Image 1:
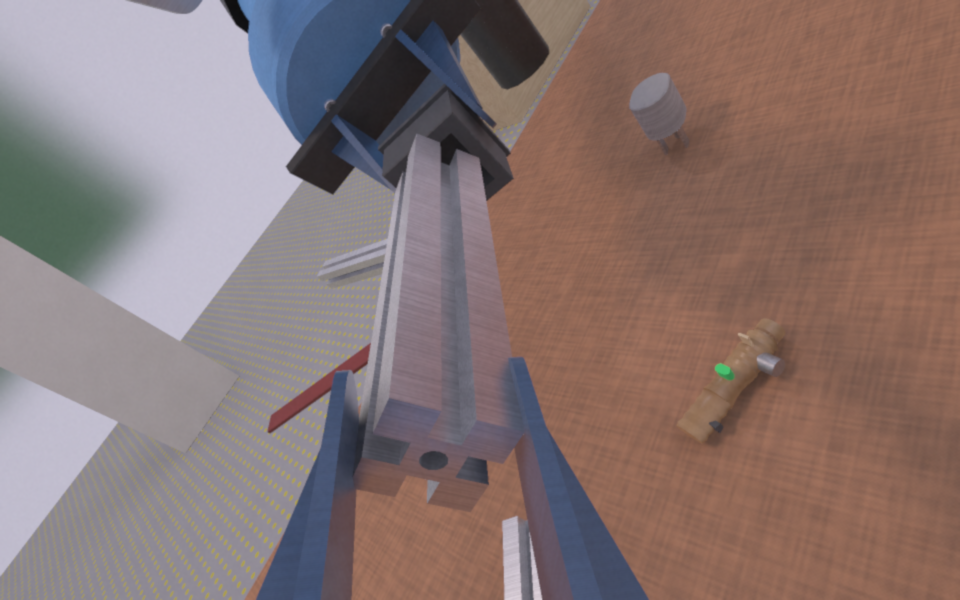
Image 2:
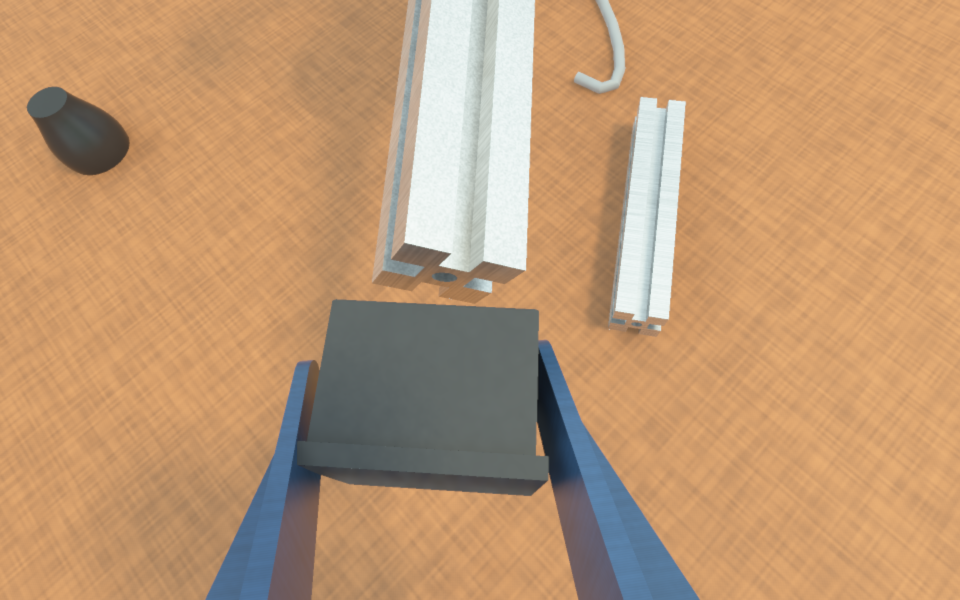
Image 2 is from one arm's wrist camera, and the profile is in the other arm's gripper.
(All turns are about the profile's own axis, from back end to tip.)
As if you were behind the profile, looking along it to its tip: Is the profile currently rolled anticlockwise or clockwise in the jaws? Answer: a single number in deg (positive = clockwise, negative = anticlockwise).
+23

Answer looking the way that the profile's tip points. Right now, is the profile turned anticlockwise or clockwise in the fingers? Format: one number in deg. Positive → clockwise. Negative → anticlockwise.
+23

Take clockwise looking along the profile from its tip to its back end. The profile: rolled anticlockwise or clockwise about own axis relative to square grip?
anticlockwise
